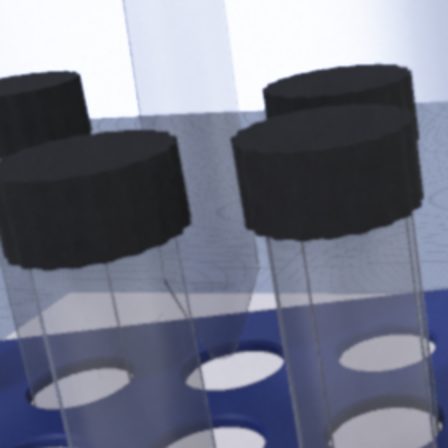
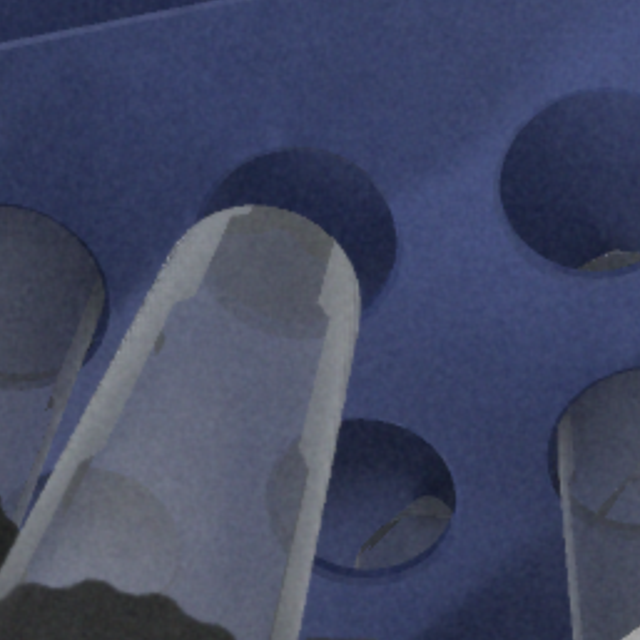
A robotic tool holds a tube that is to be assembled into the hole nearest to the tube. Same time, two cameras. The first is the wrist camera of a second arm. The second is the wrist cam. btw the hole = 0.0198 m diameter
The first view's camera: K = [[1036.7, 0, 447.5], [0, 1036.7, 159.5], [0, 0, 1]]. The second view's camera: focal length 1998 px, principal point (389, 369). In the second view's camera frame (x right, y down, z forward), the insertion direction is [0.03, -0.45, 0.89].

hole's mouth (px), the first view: (234, 363)
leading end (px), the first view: (223, 355)
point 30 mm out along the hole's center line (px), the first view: (208, 222)
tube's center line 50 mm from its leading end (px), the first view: (188, 106)
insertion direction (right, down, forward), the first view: [0.10, 0.96, 0.27]
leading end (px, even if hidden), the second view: (277, 251)
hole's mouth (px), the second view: (298, 245)
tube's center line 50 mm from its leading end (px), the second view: (210, 439)
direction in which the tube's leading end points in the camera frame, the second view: [0.05, -0.34, 0.94]
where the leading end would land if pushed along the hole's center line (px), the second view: (279, 244)
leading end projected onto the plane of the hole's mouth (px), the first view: (225, 363)
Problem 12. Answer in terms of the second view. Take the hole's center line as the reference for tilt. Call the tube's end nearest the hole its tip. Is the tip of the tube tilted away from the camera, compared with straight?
Yes
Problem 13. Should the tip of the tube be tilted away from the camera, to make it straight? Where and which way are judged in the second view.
No
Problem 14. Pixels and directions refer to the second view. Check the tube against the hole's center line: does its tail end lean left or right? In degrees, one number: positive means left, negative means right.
+2
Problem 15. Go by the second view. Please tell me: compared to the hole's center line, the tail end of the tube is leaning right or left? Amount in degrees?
left, 2°
